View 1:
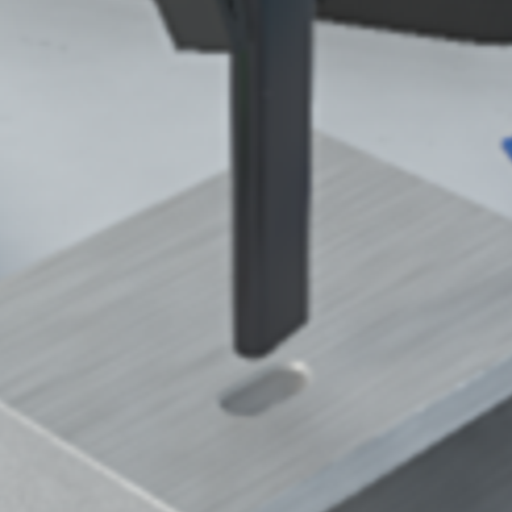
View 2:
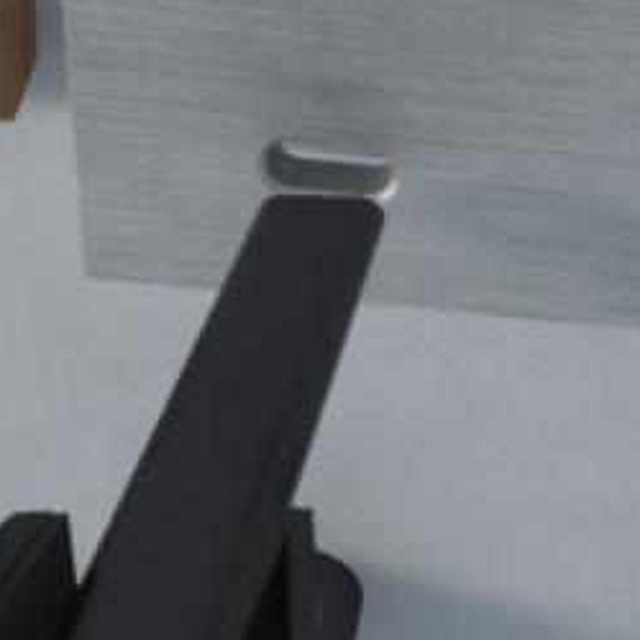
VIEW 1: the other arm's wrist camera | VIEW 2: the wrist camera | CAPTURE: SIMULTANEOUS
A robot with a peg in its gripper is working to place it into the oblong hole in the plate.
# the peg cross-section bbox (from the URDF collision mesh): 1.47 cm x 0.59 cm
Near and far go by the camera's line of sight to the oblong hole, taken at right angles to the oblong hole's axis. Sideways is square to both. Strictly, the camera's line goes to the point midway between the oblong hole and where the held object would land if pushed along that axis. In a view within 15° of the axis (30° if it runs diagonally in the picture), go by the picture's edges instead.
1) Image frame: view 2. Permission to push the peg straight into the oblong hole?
Not yet. Swing the peg's tail end 2° right and 2° closer to the camera, pivoting on its tip. Turn it 8° clockwise, as seen from its tail end. Shift the peg 0.9 mm left. Then push it straight in.
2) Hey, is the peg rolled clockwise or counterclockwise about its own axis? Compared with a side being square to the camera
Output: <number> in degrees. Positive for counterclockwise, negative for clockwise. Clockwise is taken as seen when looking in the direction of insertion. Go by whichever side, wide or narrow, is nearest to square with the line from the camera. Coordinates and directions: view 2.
24
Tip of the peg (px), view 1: (271, 332)
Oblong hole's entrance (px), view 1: (265, 388)
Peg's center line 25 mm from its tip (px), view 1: (271, 185)
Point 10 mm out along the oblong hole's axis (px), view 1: (266, 330)
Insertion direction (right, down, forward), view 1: [0.02, 0.79, 0.61]
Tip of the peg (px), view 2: (321, 216)
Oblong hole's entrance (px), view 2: (328, 171)
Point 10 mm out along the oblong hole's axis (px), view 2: (312, 218)
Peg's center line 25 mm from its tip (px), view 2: (261, 366)
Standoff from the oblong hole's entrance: 9.3 mm
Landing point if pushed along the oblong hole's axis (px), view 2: (335, 172)
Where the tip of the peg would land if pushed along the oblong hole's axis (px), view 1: (270, 385)
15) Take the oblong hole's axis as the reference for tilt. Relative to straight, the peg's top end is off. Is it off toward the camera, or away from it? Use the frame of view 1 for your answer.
toward
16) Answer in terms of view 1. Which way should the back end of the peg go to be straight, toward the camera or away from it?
Away from the camera, by 3°.
